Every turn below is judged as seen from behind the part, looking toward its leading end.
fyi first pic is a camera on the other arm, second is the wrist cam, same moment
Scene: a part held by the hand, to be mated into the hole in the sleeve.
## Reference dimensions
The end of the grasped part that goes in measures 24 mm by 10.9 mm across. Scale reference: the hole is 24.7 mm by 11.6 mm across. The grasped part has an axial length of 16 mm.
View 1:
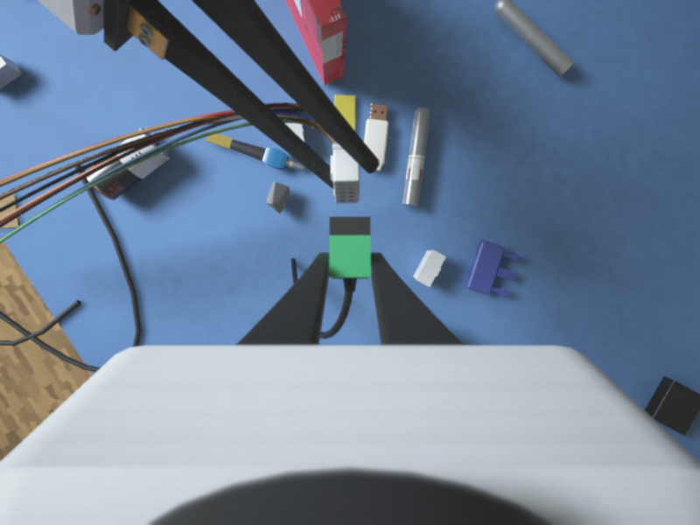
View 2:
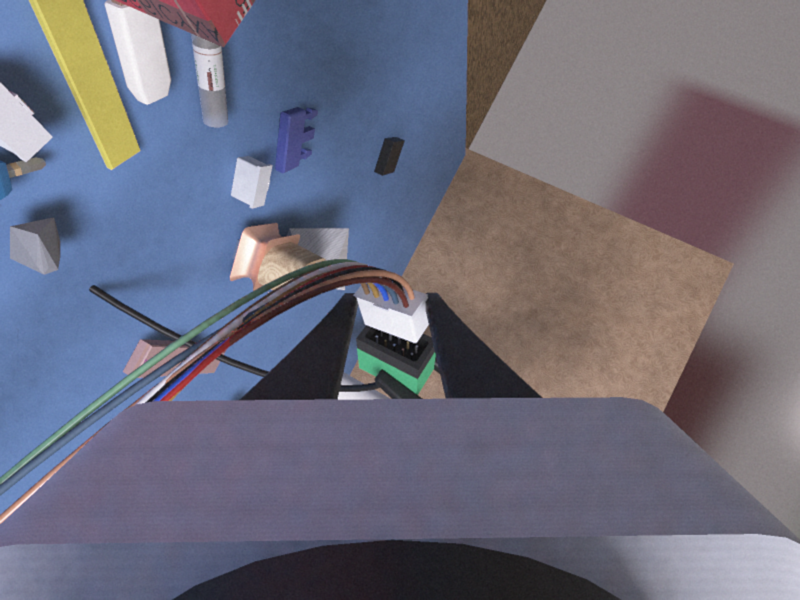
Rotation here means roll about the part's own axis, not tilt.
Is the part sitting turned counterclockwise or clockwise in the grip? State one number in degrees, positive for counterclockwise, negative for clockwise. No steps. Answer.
-31
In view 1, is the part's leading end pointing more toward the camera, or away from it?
Toward
